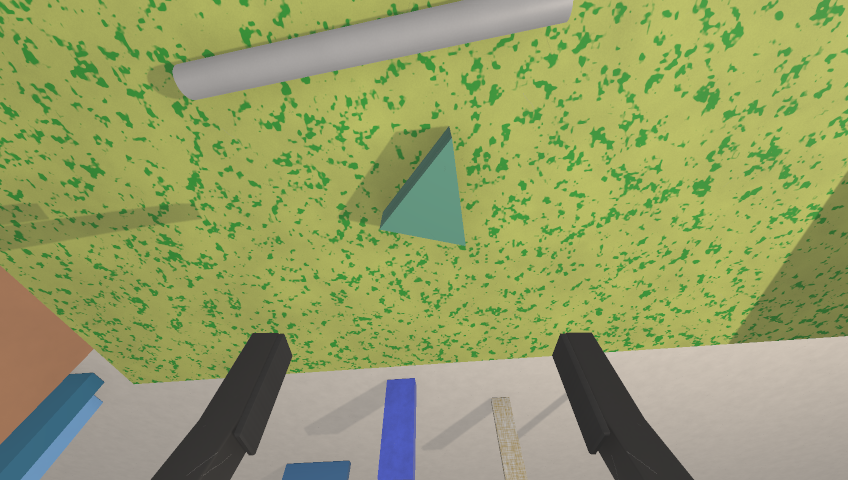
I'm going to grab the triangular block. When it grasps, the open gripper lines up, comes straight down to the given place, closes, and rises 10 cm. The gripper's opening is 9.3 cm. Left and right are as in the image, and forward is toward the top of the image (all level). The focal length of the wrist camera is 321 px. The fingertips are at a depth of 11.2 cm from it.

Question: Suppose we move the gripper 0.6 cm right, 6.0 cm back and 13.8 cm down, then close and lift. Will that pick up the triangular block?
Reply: No

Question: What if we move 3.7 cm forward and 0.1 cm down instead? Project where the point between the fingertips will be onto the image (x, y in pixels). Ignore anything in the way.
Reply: (422, 259)

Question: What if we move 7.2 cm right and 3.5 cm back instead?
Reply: (595, 397)

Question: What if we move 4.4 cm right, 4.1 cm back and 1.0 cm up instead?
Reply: (533, 429)

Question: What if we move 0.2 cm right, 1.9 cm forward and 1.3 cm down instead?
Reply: (427, 278)

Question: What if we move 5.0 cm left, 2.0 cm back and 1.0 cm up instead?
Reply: (282, 402)

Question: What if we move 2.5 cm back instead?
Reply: (422, 384)

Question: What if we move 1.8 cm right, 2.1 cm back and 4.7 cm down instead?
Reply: (457, 291)
